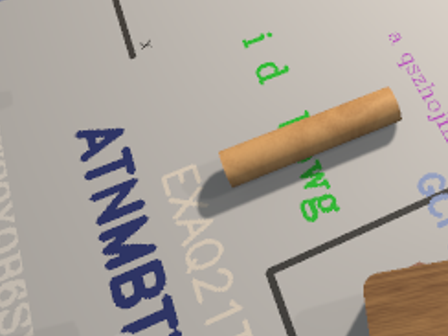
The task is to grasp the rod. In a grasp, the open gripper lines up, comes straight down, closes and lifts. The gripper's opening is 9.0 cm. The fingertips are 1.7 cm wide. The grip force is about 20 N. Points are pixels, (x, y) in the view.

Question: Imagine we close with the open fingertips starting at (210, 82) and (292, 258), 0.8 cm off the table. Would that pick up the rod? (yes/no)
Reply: yes
